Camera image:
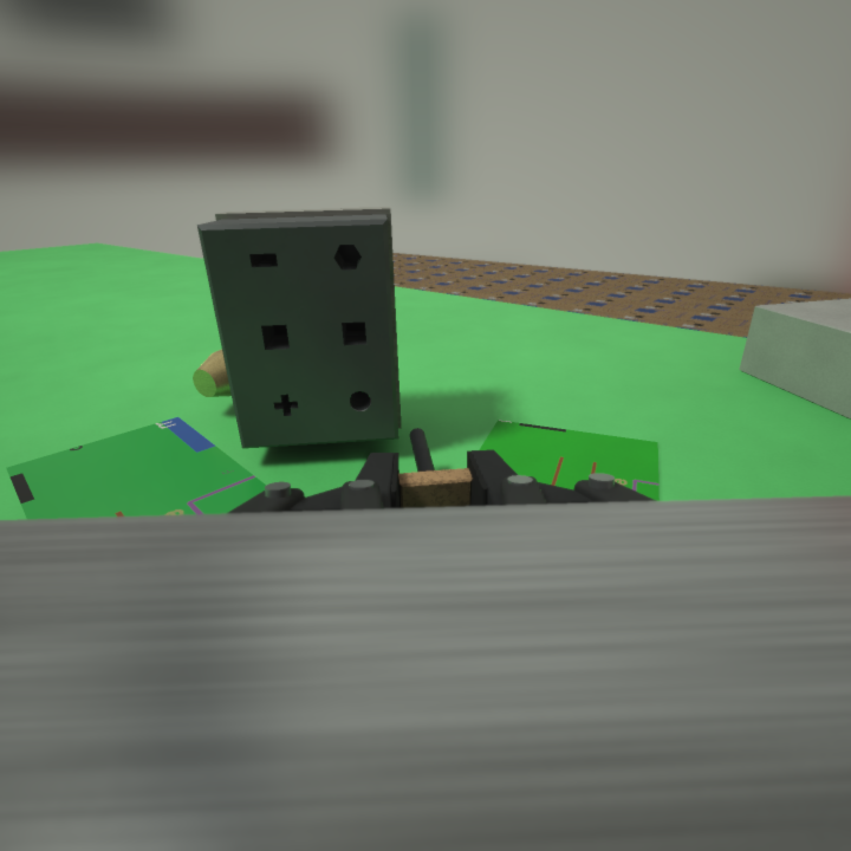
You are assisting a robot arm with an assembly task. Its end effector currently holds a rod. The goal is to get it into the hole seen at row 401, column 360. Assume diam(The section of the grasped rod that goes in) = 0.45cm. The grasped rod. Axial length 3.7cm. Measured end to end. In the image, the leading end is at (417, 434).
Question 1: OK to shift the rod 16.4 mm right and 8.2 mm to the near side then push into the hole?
Not yet. That move goes the wrong way. Tilt the rod's rear end 3° left and 3° to the near side, pivoting on its leading end. Shift the rod 16.4 mm left and 8.2 mm to the near side. Then guide it straight in.
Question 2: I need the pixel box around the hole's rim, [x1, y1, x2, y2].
[349, 391, 370, 410]
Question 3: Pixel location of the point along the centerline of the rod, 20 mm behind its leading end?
(426, 471)
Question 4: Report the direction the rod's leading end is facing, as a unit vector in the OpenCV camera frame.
[-0.14, -0.46, 0.88]
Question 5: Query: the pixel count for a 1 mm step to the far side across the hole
3.1
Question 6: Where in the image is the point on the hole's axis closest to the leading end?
(359, 412)
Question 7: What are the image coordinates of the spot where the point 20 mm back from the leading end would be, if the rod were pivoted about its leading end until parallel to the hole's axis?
(422, 469)
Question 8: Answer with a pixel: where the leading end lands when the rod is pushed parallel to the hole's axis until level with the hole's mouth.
(415, 423)
